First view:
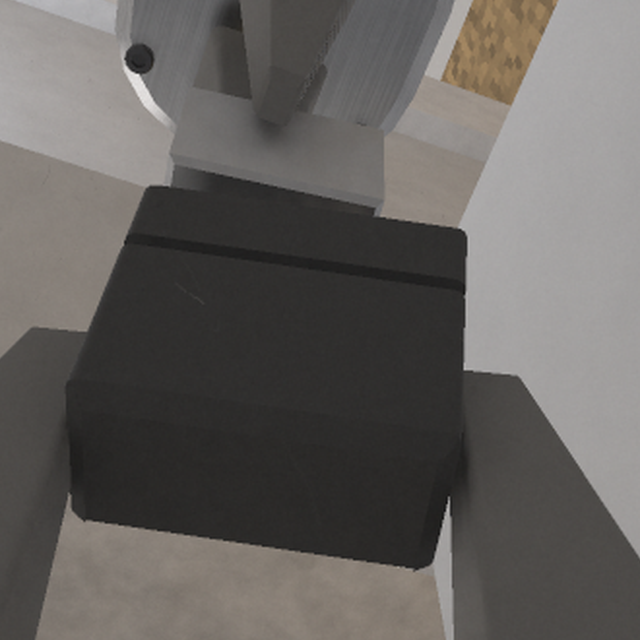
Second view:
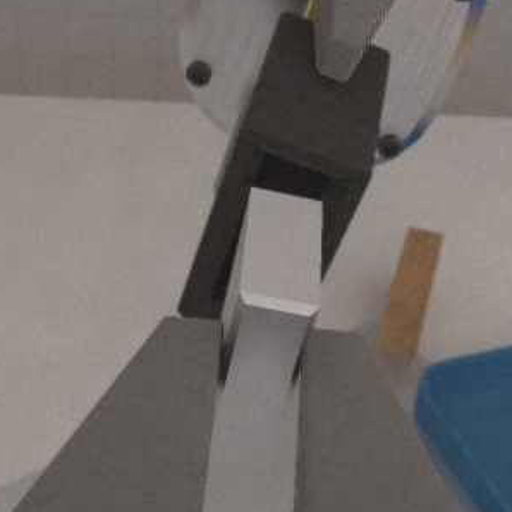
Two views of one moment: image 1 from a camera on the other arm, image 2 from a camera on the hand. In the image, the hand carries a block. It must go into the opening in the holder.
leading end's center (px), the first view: (270, 212)
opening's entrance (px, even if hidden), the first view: (299, 272)
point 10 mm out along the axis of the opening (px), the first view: (309, 222)
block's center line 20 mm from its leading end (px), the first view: (280, 140)
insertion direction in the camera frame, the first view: [-0.11, 0.65, -0.76]
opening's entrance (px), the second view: (267, 249)
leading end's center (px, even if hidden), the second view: (265, 274)
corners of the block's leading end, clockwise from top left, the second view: (257, 190), (313, 202), (272, 349), (222, 340)
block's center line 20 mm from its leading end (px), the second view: (256, 382)
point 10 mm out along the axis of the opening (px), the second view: (255, 295)
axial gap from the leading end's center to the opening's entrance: 11.1 mm
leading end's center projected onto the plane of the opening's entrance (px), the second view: (279, 223)
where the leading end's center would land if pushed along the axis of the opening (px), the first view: (256, 266)
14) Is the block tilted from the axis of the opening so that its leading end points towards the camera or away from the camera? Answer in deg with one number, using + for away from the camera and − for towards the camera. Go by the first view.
-6
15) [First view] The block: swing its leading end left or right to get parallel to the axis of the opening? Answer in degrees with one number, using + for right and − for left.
-3
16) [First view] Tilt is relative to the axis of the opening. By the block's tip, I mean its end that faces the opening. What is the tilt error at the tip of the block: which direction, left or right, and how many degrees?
Right, 3°
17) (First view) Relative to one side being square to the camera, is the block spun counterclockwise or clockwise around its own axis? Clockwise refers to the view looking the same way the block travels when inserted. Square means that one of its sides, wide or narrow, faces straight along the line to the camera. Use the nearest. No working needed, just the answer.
counterclockwise
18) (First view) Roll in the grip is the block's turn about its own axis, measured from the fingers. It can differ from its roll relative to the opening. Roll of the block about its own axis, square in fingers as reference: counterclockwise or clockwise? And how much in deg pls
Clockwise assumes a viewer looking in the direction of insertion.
clockwise, 8 degrees
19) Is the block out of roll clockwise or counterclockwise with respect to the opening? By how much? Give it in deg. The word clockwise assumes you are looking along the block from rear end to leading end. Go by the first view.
counterclockwise, 6 degrees
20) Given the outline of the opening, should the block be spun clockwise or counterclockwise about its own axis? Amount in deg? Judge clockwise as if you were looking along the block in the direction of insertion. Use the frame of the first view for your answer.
clockwise, 6 degrees
